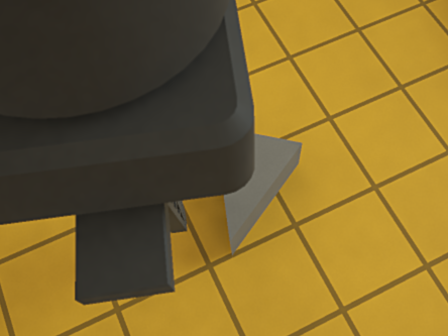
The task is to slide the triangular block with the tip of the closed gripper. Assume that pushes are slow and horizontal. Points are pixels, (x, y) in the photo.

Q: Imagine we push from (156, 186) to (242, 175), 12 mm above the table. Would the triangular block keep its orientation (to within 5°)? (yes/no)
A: yes
